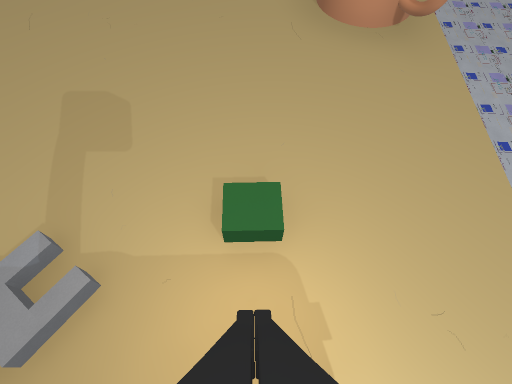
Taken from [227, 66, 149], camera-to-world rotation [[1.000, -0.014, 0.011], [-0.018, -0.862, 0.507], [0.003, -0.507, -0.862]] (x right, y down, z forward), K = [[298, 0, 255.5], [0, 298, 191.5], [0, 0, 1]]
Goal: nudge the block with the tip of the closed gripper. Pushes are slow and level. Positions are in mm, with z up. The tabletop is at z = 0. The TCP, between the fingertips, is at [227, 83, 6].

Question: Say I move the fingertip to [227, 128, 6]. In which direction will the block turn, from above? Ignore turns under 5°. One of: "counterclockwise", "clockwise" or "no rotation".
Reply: no rotation

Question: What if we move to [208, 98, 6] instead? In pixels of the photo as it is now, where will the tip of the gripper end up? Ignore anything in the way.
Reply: [213, 287]
